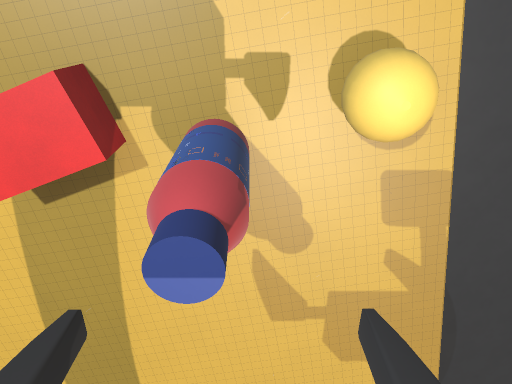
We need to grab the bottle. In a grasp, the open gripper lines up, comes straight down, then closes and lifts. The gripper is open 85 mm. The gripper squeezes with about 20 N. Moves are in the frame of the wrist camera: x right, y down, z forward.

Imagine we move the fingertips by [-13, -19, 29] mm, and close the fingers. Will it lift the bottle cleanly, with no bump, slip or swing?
Yes
